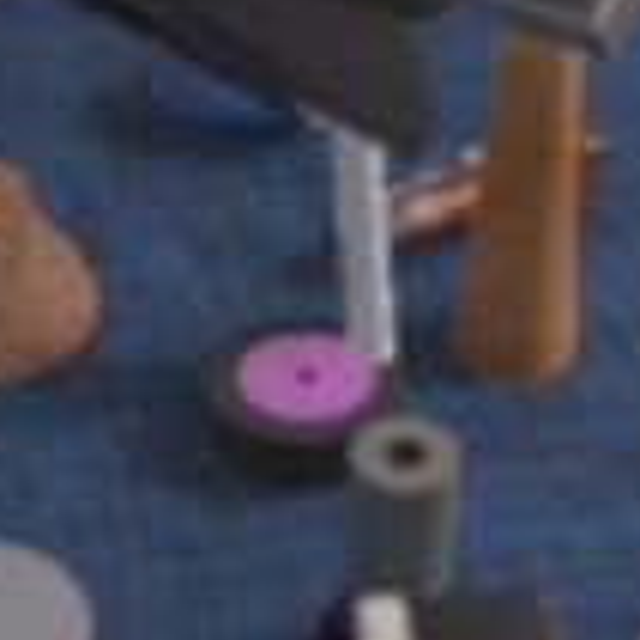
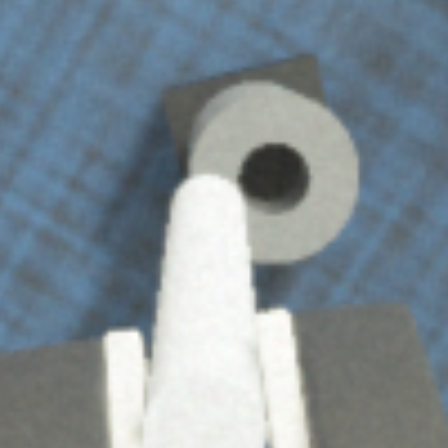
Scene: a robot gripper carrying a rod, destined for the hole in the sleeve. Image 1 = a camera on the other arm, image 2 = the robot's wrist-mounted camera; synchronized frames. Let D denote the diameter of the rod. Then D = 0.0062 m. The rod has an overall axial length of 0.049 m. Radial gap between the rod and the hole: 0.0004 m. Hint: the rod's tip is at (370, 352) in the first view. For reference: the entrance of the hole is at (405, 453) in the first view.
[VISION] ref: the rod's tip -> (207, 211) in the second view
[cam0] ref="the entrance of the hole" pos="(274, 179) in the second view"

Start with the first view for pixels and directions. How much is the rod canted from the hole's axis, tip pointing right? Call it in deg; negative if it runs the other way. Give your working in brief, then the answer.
Tip at (370, 352)
30 mm back along its center line: (358, 183)
If it were straight, that would be at (376, 175)
The difference has a component of 17.6 px left
At about 7.53 px/mm, that's 17.6 / 7.53 = 2.3 mm
Its rear end leans asin(2.3 / 30) = 4° that way, so its tip points right
Final answer: 4
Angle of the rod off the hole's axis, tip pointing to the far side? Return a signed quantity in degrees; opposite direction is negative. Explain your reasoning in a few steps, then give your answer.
Tip at (370, 352)
30 mm back along its center line: (358, 183)
If it were straight, that would be at (376, 175)
The difference has a component of 7.8 px to the near side
At about 3.97 px/mm, that's 7.8 / 3.97 = 2.0 mm
Its rear end leans asin(2.0 / 30) = 4° that way, so its tip points to the far side
Final answer: 4
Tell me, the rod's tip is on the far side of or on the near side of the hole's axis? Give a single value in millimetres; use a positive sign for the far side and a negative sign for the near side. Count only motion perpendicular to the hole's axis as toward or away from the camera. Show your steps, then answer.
Tip at (370, 352), hole at (405, 453)
Gap along the axis ≈ 16.0 mm
Pushed straight in, it lands at (367, 436)
Its miss has a component of 14.5 px to the far side
Scale that way ≈ 4.4 px/mm
Offset = 14.5 / 4.4 = 3.3 mm
Final answer: 3.3
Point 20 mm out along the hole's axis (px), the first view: (412, 346)
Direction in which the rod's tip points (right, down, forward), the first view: [0.15, 0.61, 0.78]
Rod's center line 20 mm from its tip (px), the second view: (206, 275)
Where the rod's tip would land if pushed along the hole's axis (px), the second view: (204, 191)
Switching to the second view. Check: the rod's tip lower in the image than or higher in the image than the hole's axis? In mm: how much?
1.2 mm lower
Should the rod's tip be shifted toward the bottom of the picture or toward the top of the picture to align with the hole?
Up
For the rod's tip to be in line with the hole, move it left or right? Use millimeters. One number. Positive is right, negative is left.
6.7
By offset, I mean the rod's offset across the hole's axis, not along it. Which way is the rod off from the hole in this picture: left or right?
left
